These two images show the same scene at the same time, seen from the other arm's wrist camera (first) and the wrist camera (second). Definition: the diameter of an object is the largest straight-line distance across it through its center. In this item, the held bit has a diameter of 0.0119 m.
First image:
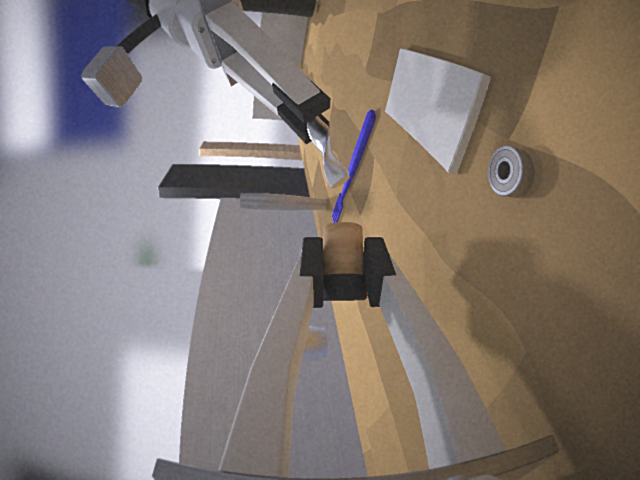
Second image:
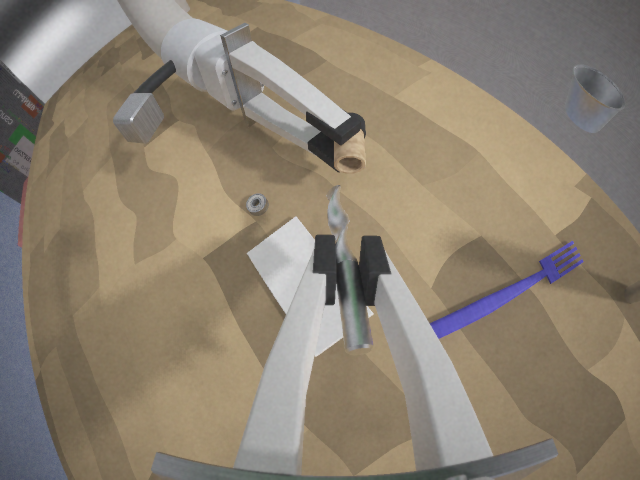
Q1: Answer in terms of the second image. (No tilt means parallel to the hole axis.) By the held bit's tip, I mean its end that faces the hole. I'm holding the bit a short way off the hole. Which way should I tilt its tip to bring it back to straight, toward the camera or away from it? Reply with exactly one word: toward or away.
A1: toward

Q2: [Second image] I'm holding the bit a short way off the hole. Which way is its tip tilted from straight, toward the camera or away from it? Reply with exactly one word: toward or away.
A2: away

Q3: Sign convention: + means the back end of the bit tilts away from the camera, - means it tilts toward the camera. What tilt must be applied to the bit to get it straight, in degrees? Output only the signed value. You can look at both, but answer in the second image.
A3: +17.2

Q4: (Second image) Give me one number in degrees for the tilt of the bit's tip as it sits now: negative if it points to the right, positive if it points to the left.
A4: +7.5°

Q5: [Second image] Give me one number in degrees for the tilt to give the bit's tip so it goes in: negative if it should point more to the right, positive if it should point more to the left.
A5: -7.5°

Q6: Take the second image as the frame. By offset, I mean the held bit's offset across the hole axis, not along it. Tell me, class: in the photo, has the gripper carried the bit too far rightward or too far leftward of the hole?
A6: It has carried it too far leftward.

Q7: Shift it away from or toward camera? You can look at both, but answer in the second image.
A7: Away

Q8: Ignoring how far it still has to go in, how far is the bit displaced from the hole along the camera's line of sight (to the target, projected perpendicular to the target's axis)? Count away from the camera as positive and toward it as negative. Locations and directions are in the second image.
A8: -2.1 mm

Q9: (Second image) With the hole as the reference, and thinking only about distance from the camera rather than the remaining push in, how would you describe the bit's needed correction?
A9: Further from the camera
